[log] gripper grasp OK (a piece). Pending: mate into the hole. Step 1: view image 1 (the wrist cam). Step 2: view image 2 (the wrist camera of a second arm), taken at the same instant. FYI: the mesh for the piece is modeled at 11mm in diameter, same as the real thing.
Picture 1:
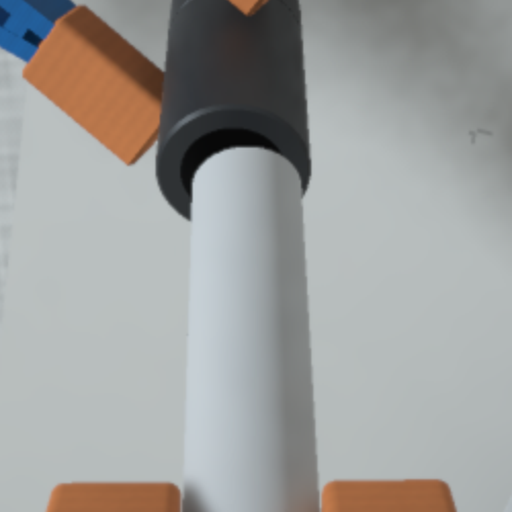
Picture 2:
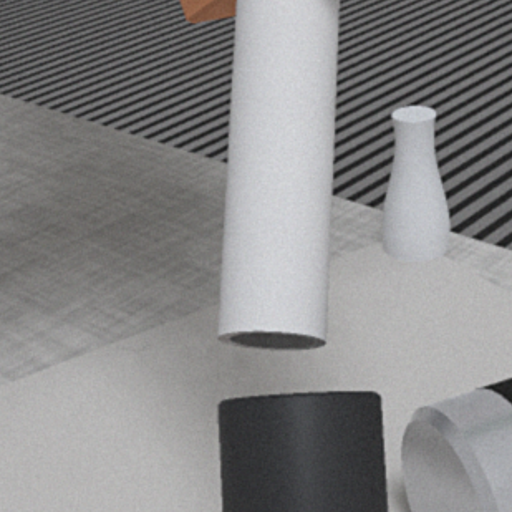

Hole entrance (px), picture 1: [233, 172]
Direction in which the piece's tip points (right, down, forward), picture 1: [-0.03, -0.68, 0.74]
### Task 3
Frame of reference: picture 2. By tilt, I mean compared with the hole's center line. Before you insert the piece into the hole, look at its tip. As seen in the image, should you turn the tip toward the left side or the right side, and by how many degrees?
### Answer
The right side, 6 degrees
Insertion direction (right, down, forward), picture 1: [-0.02, -0.58, 0.81]
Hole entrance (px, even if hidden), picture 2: [299, 396]
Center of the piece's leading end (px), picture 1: [247, 188]
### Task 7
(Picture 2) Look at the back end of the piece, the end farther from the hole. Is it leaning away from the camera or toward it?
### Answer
Away
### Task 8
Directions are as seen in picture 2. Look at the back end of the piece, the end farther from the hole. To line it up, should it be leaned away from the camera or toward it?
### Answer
Toward it
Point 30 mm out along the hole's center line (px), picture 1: [230, 366]
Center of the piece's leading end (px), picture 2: [272, 341]
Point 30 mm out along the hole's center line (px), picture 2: [283, 106]
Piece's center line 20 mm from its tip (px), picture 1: [248, 337]
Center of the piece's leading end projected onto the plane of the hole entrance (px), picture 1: [247, 156]
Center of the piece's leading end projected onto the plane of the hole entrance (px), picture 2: [274, 398]
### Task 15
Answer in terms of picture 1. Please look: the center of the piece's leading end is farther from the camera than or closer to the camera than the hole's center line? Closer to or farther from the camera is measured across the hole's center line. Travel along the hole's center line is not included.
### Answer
Closer
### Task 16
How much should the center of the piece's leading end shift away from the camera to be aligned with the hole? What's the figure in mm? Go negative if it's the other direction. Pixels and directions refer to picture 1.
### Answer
2.0
